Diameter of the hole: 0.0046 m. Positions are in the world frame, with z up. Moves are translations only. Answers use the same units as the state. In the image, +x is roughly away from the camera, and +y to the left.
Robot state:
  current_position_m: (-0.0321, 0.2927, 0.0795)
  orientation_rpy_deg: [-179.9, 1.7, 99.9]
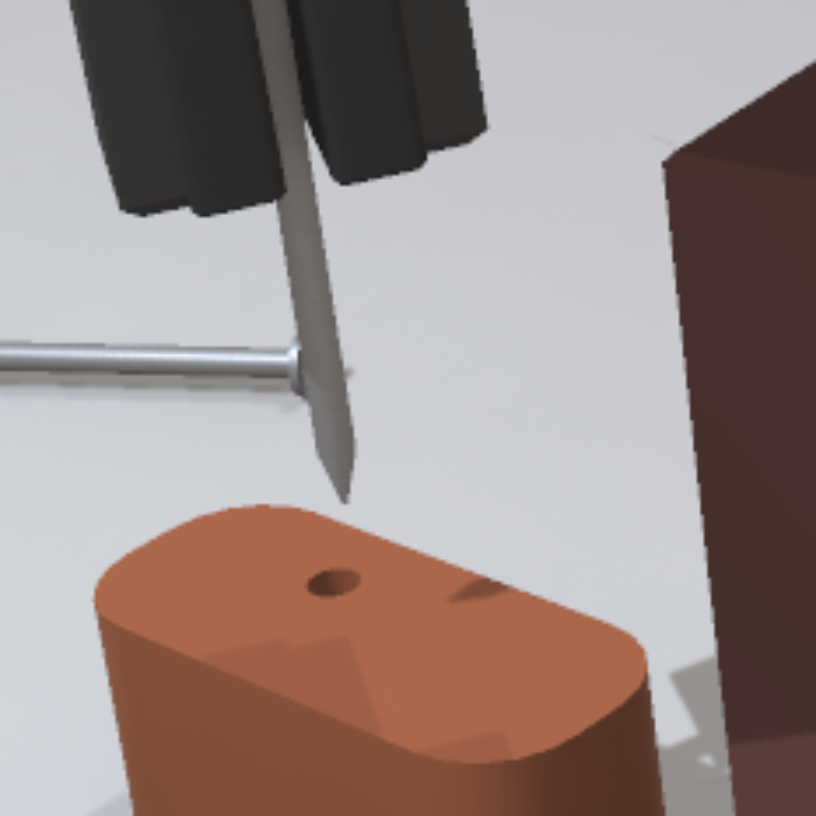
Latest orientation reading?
[-179.9, 1.7, 99.9]
